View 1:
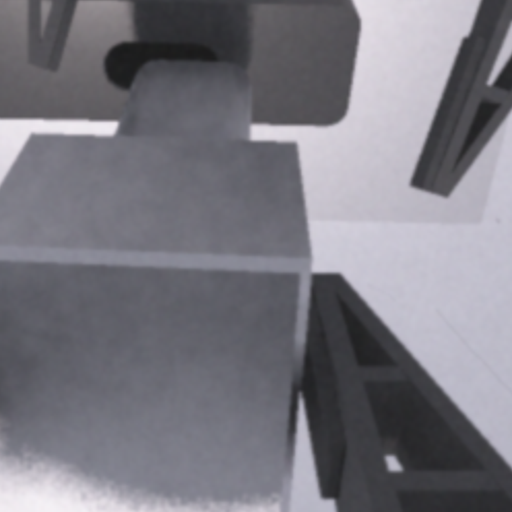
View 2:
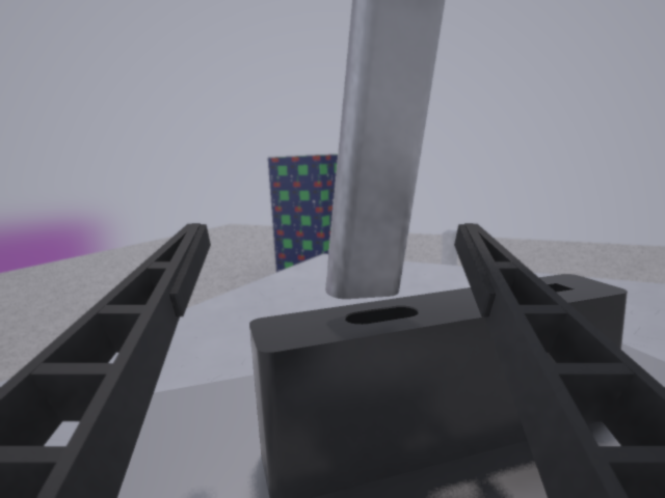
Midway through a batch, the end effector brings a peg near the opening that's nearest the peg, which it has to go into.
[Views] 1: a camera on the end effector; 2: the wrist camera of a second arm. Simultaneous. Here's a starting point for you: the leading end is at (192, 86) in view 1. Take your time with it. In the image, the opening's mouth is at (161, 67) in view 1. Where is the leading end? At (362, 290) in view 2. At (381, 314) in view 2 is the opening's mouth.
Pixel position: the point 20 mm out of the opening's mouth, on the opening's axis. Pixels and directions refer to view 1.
(162, 113)
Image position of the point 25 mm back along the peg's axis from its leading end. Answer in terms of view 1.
(185, 125)
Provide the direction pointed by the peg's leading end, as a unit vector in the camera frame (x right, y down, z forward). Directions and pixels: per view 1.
[0.09, -0.47, 0.88]
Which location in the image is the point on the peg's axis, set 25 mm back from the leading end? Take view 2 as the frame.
(373, 207)
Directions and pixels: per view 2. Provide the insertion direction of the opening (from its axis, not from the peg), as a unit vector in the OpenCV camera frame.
[0.05, 0.98, 0.21]
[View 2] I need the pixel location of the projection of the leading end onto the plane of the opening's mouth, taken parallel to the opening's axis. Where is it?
(363, 317)
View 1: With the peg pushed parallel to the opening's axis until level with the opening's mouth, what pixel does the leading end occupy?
(190, 68)
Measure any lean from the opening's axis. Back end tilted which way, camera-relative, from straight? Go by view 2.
Toward the camera.
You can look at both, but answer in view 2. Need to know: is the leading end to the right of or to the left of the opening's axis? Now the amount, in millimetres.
5 mm left
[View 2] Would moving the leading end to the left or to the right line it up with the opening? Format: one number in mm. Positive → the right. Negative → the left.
5
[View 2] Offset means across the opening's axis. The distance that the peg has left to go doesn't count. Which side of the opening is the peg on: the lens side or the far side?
the lens side
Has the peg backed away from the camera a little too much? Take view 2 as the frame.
No
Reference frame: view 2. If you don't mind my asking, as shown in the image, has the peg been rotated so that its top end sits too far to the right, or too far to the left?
Its top end sits 8° too far to the right.
